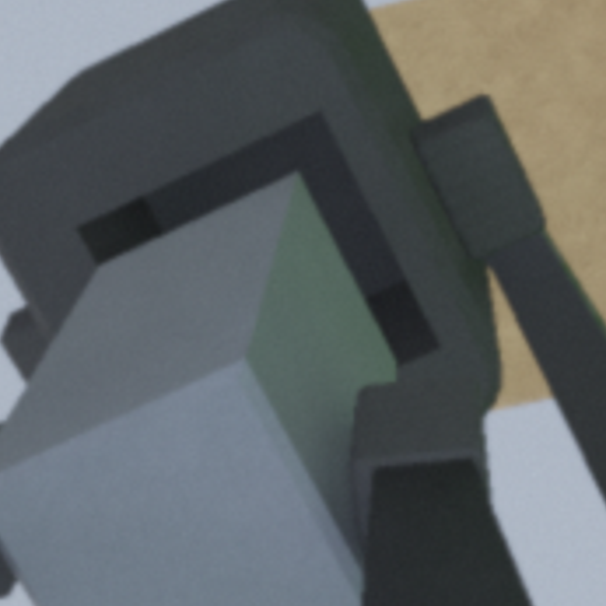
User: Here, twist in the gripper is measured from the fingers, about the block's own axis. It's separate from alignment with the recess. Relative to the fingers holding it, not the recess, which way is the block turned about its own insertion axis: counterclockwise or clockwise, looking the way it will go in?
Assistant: Counterclockwise
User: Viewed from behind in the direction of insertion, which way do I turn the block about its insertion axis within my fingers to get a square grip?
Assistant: Clockwise
